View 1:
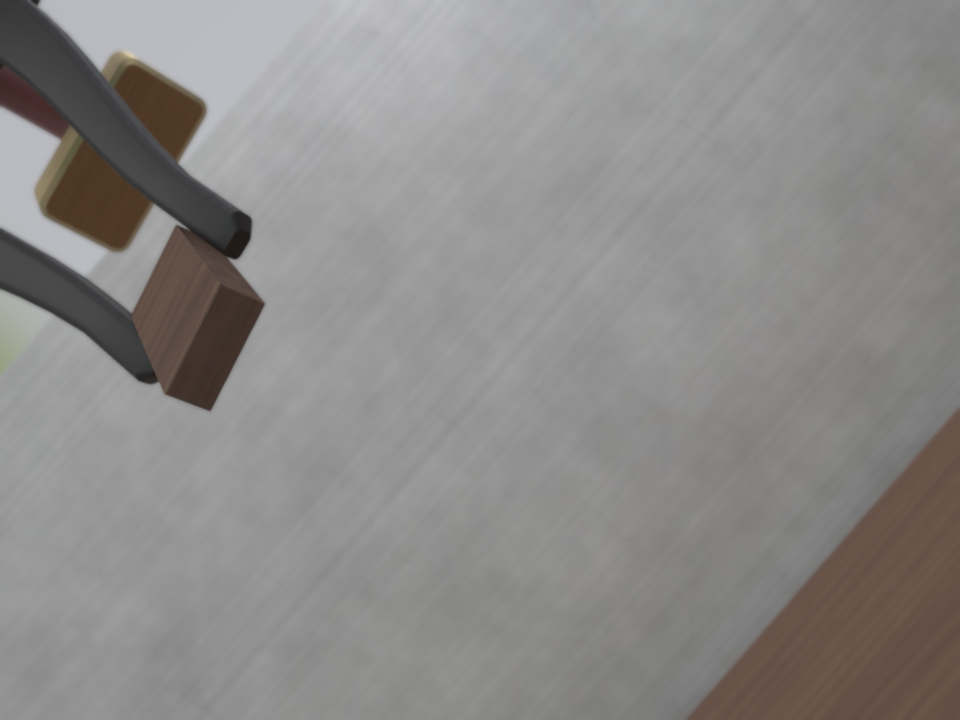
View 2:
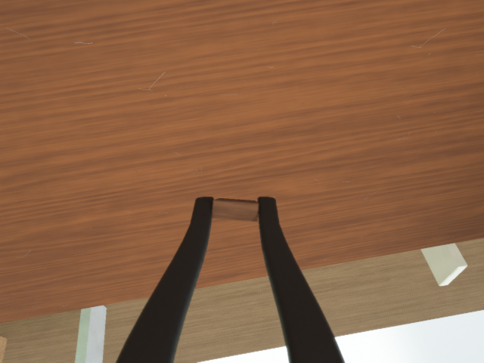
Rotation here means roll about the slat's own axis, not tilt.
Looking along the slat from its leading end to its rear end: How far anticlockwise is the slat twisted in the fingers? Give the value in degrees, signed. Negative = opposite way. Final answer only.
4
